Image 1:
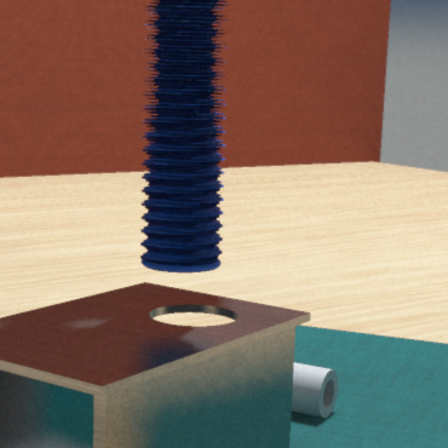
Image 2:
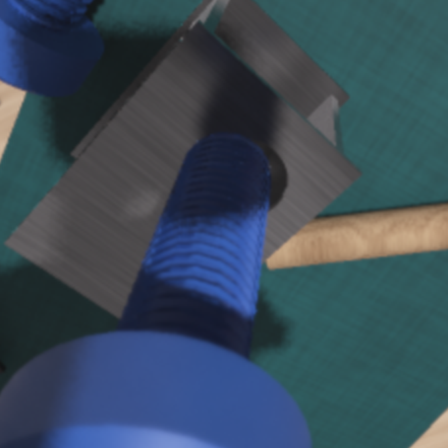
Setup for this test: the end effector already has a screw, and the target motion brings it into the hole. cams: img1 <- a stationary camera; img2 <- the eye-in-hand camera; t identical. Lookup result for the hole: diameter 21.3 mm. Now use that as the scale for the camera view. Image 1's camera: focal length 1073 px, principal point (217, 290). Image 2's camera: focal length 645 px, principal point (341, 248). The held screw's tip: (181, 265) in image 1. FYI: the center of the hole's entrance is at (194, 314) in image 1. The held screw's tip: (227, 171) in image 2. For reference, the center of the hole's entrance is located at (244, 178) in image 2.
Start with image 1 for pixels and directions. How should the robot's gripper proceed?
Move the screw 3.4 mm right and 6.6 mm closer to the camera. Then guide it straight in.
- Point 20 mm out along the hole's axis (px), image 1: (196, 231)
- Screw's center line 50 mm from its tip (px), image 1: (185, 52)
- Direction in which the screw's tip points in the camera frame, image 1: [-0.03, 0.98, 0.22]
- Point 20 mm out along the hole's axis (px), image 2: (236, 220)
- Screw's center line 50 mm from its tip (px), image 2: (192, 310)
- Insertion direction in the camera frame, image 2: [-0.04, -0.54, 0.84]
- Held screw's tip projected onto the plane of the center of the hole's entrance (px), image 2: (232, 152)
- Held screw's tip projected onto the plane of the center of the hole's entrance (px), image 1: (180, 308)
